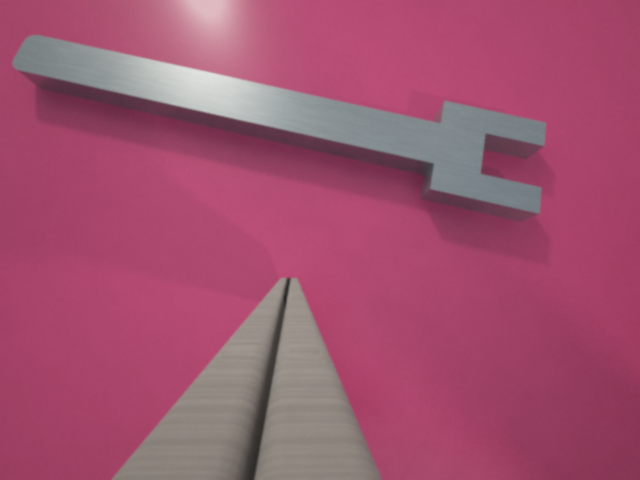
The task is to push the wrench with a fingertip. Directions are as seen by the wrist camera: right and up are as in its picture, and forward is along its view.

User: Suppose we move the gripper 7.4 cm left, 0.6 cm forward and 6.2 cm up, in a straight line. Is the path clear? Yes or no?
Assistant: Yes

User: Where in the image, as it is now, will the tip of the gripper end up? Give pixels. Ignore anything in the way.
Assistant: [125, 153]

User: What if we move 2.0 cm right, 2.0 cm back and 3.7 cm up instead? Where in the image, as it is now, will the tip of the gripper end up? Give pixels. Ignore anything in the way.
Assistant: [339, 202]

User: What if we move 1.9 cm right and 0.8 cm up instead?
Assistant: [335, 276]

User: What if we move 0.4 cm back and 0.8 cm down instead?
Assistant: [288, 318]

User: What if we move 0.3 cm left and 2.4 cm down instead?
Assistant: [281, 352]

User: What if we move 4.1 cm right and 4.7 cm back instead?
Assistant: [425, 328]

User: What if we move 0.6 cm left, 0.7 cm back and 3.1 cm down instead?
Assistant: [272, 375]
